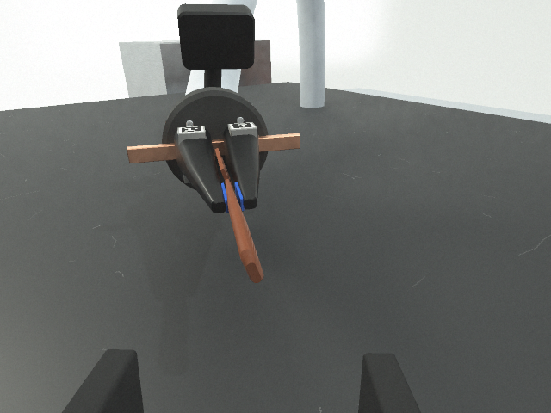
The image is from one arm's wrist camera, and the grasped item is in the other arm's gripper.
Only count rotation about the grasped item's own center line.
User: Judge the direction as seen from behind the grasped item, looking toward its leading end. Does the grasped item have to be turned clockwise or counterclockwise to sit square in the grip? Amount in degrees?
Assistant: counterclockwise, 17°

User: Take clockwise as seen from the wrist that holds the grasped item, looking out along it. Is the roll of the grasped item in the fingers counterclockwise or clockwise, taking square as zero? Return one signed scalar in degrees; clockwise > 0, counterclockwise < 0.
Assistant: 17
